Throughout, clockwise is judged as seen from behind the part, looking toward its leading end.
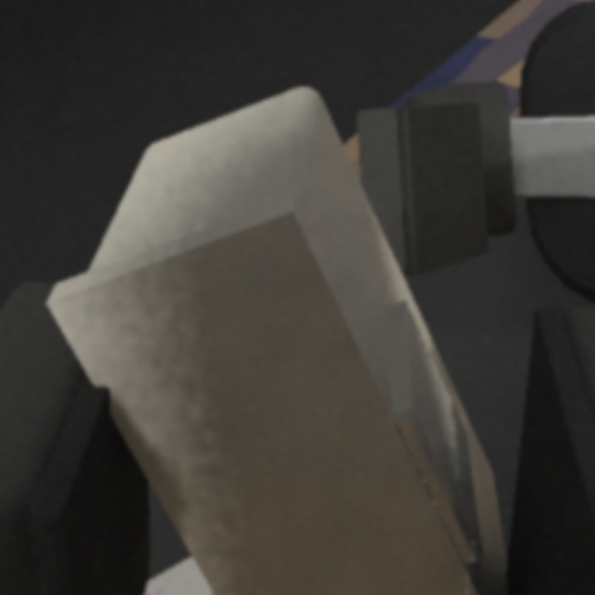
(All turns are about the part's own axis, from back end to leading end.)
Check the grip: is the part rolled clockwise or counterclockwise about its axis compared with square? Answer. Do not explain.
counterclockwise
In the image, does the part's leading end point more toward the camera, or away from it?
away
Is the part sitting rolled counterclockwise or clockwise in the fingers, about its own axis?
counterclockwise
